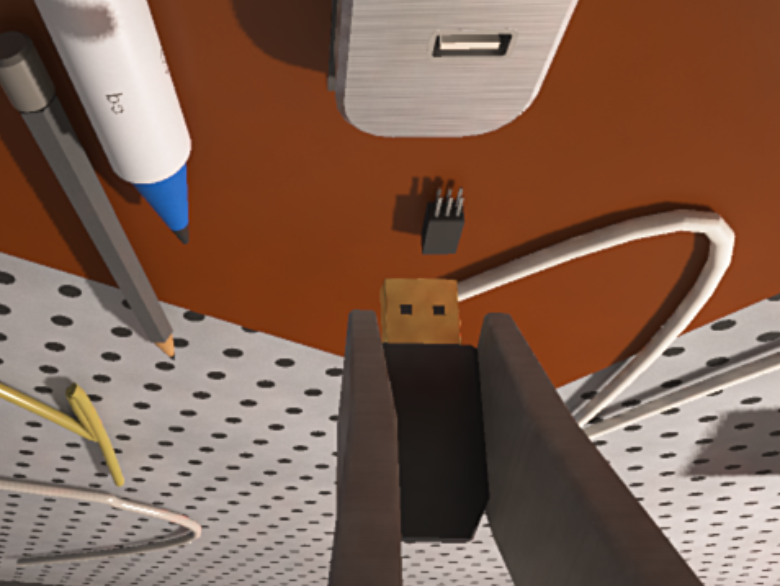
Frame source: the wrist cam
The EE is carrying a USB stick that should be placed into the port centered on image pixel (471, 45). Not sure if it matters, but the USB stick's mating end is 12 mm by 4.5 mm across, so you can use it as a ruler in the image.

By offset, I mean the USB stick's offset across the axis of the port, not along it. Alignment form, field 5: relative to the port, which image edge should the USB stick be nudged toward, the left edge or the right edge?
Right edge
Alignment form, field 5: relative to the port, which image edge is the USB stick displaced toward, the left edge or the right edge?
Left edge
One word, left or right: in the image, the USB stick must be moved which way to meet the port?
right
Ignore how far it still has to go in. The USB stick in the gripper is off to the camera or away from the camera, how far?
Away from the camera, 10.0 mm.
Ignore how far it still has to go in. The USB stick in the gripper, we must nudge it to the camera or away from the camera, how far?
To the camera, 10.0 mm.
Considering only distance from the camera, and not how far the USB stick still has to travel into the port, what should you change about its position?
Move it closer to the camera
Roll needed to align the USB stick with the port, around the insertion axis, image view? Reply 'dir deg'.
ccw 3
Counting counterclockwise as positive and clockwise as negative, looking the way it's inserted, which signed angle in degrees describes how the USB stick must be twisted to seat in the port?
3°
